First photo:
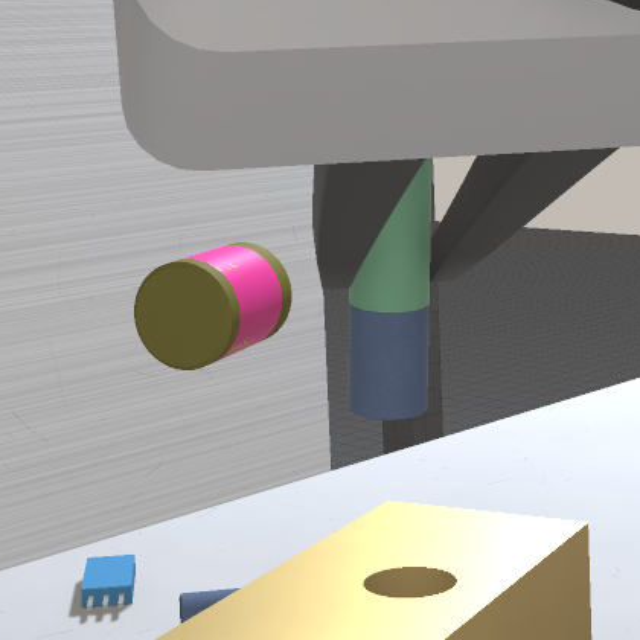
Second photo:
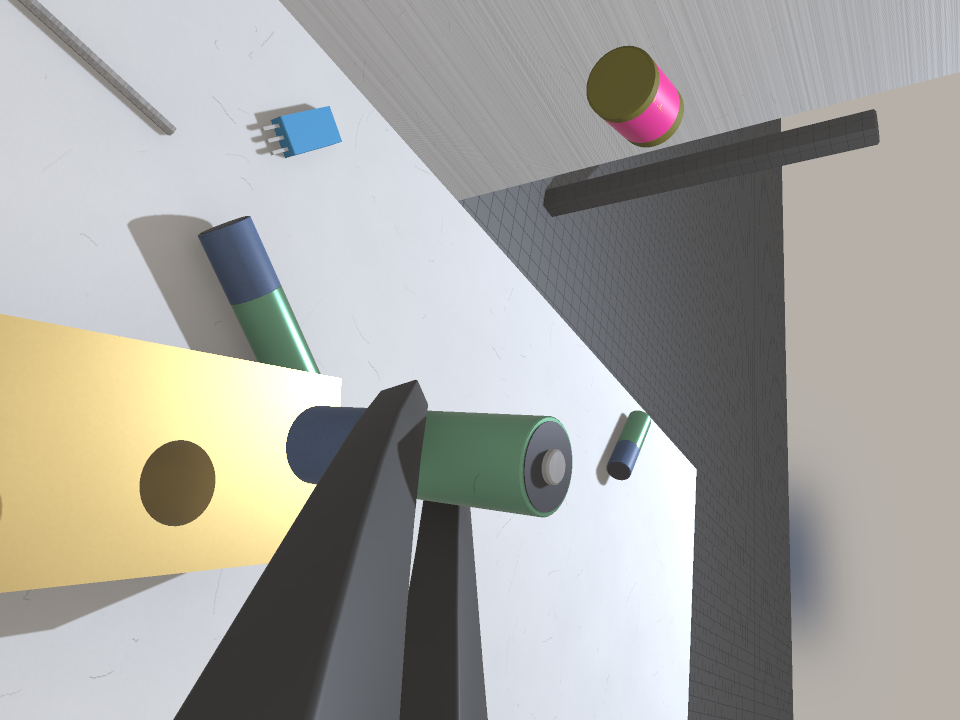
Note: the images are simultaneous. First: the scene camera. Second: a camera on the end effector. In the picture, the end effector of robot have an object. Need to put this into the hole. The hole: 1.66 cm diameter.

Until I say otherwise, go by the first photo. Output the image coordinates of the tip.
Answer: (387, 408)
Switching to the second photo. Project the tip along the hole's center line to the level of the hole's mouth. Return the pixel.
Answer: (215, 448)
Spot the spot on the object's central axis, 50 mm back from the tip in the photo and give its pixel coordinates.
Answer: (549, 466)
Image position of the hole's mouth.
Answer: (179, 482)
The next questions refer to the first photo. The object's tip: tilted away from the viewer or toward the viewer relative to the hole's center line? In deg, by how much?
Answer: away, 6 deg
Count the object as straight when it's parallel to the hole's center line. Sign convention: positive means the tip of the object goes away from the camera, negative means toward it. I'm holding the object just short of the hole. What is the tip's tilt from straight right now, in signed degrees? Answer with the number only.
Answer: 6
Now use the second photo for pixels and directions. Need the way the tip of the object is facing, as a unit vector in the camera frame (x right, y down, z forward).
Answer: [-0.80, 0.01, 0.60]
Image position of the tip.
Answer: (316, 444)
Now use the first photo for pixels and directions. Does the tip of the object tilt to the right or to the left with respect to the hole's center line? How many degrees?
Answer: left, 3 deg
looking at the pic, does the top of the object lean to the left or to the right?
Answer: right
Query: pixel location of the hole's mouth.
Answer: (410, 581)
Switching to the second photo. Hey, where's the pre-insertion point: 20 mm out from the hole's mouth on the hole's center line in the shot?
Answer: (247, 482)
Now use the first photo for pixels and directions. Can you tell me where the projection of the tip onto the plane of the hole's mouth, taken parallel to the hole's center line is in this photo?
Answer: (394, 564)
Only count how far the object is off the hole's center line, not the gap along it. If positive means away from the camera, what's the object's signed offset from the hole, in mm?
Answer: +10 mm
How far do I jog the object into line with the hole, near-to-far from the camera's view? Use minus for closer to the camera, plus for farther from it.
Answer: -10 mm
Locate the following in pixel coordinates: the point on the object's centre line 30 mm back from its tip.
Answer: (390, 246)
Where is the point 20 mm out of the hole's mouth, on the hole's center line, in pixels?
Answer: (405, 470)
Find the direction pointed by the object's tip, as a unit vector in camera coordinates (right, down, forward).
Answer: [-0.01, 0.98, 0.19]
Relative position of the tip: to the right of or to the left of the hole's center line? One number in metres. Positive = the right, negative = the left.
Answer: -0.003
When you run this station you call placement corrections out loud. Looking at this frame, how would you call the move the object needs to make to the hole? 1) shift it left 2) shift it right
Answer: 2
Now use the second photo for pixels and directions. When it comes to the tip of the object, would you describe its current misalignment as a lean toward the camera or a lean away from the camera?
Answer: Away
